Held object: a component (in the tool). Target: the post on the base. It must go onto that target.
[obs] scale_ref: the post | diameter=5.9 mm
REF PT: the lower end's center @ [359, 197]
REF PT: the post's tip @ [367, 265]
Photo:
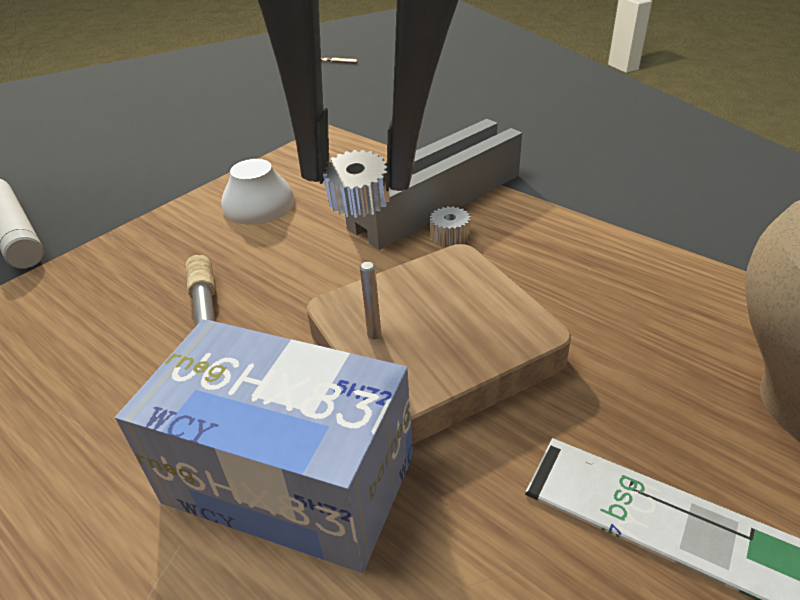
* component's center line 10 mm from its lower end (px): [356, 173]
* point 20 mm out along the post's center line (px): [362, 220]
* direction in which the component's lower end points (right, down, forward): [0.06, 0.68, 0.73]
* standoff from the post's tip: 0.030 m
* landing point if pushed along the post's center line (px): [366, 266]
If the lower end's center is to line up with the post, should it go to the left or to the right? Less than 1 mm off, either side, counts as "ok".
ok
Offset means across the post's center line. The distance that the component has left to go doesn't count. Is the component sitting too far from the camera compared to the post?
No
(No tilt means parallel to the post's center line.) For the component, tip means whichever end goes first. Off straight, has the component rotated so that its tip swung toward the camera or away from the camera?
Away from the camera
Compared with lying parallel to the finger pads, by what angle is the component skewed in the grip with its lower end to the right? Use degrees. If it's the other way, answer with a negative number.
5.0
